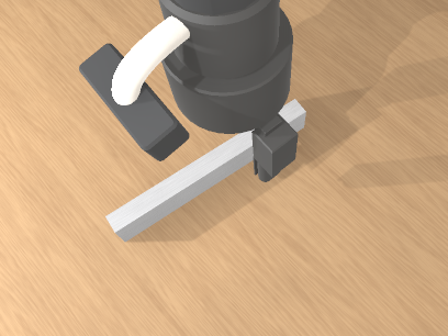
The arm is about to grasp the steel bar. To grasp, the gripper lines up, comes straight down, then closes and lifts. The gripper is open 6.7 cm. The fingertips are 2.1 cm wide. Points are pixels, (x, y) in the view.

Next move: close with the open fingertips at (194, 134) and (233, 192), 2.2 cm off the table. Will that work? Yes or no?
Yes
